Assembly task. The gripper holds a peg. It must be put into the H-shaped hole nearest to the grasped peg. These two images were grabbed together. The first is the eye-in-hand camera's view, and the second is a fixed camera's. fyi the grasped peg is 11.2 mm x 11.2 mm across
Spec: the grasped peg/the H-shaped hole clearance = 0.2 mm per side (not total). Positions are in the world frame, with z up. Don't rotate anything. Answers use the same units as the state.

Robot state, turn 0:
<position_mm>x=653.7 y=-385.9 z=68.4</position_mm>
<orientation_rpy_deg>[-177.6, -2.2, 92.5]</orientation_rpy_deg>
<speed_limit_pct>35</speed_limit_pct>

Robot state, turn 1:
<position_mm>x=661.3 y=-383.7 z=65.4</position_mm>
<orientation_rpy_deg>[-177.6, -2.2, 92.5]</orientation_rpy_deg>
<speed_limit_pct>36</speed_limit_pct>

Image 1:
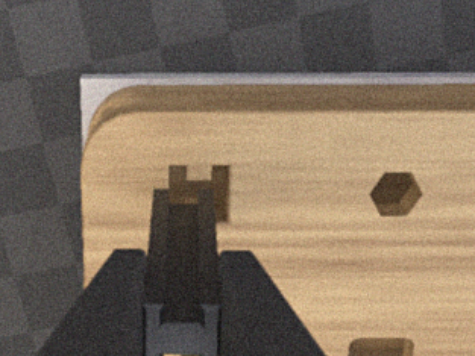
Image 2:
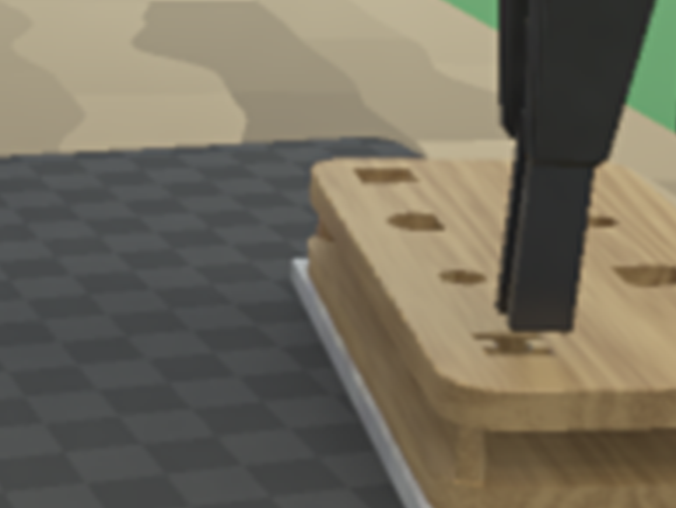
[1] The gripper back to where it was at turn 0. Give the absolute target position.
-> x=653.7 y=-385.9 z=68.4
